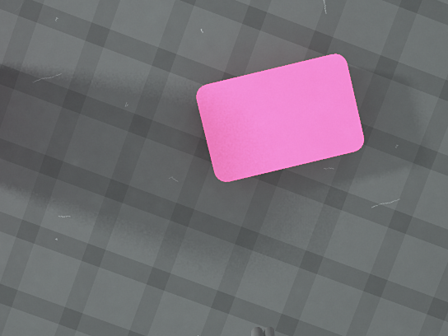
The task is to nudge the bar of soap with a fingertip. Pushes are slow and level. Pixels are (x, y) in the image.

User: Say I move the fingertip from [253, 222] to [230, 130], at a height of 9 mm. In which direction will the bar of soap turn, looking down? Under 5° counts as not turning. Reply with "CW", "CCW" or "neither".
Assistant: CW
